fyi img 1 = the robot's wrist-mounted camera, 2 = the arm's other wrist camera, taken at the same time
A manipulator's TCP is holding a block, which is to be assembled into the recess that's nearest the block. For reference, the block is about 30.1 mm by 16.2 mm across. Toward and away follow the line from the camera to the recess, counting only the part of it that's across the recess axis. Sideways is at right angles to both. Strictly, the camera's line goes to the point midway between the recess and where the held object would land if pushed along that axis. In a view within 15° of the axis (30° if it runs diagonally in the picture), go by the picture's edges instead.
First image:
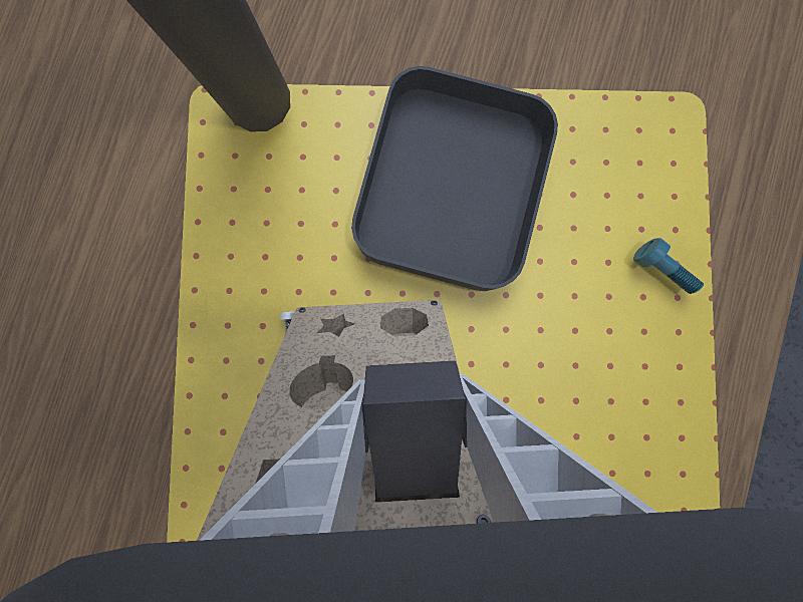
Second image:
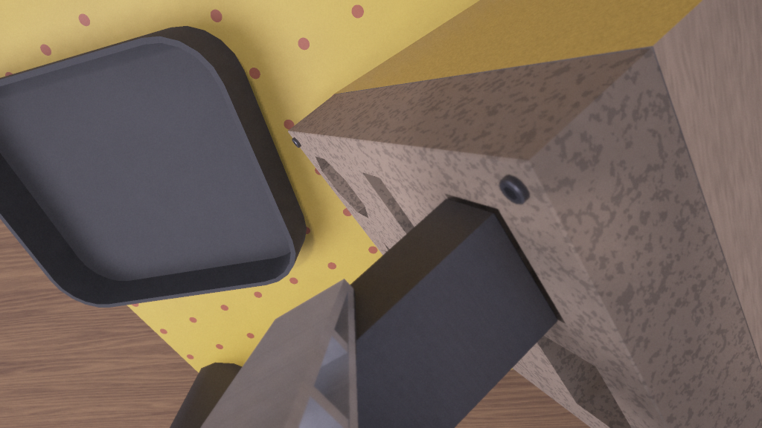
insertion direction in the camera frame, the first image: [0.04, 0.84, 0.53]
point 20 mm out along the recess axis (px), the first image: (414, 445)
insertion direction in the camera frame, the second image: [0.74, -0.65, 0.19]
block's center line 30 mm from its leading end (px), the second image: (397, 358)
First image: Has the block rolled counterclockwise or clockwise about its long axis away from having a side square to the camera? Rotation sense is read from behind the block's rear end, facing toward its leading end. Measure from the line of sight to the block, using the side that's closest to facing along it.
counterclockwise
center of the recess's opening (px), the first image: (415, 476)
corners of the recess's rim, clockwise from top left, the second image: (444, 193), (497, 208), (566, 324), (508, 293)
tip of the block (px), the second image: (502, 257)
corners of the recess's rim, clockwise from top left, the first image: (376, 457), (451, 452), (459, 497), (375, 502)
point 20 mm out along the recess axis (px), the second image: (435, 323)
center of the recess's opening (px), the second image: (504, 257)
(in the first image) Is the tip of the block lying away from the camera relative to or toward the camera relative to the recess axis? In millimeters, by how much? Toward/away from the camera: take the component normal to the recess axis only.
0 mm
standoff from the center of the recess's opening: 0 mm
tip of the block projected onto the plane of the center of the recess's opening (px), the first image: (415, 475)
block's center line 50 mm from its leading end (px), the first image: (412, 386)
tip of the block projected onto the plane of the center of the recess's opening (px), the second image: (503, 257)
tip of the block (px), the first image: (415, 474)
